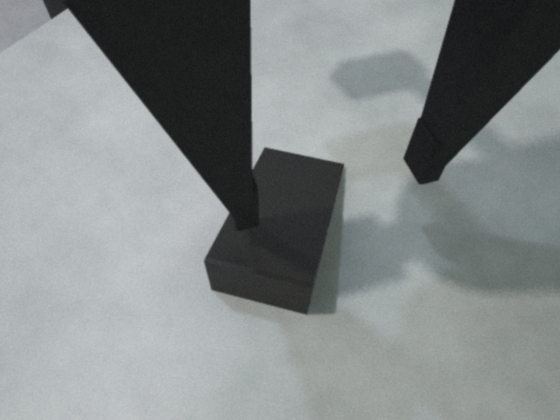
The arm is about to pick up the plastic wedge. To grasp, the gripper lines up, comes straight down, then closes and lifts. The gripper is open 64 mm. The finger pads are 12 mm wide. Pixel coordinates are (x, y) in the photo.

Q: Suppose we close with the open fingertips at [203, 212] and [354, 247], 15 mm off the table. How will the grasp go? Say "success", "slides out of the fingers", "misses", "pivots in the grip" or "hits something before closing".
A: success
